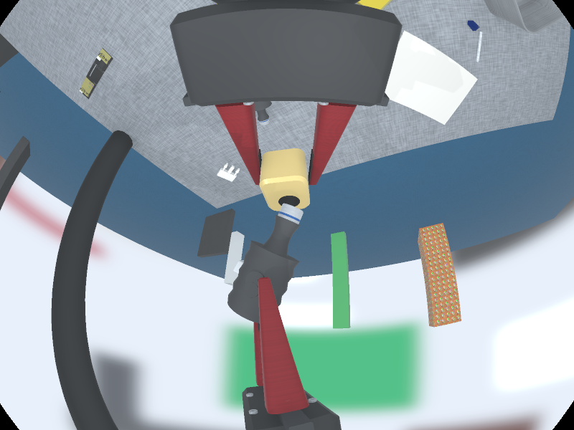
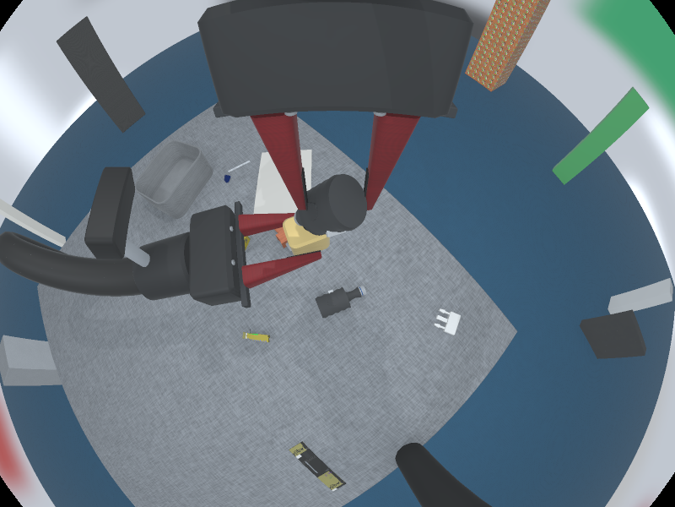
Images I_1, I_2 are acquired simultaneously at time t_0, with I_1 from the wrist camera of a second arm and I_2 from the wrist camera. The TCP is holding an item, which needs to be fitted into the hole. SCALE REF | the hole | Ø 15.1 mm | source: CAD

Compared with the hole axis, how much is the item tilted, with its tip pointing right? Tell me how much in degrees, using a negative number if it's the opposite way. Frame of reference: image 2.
-23
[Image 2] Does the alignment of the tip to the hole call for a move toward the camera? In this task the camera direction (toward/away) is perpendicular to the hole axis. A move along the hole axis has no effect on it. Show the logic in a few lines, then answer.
Image 2: tip at (301, 217), hole at (311, 223)
Image 1: tip at (293, 207), hole at (289, 201)
Let g be the gap along the axis, d the offset away from image 2's camera, and s the offset to the right in image 2
s ≈ -6.8 mm
In image 2 it looks 6.5 mm out along the axis: 0.46 g + 0.89 d + 0.03 s = 6.5
In image 1 it looks 3.9 mm out along the axis: 0.83 g + 0.56 s = 3.9
Solving: g = 9.3 mm, d = 2.7 mm
=> Yes
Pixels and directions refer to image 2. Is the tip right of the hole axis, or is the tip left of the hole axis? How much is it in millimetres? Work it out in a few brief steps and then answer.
Tip at (301, 217), hole at (311, 223)
Gap along the axis ≈ 9.3 mm
Pushed straight in, it lands at (302, 222)
Its miss has a component of 7.8 px left
Scale that way ≈ 1.14 px/mm
Offset = 7.8 / 1.14 = 6.8 mm
=> Left, 6.8 mm
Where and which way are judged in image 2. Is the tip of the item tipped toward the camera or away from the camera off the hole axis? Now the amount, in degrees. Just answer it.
Away, 26°
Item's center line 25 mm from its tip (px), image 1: (278, 243)
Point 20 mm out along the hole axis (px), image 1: (289, 227)
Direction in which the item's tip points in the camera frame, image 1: [0.39, -0.92, 0.07]
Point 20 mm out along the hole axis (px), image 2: (309, 212)
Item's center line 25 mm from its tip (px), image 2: (313, 213)
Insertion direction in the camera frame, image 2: [-0.01, 0.35, 0.94]
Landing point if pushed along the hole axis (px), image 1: (293, 196)
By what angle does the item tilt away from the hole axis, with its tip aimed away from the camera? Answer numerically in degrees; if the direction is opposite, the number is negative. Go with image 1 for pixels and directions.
-25
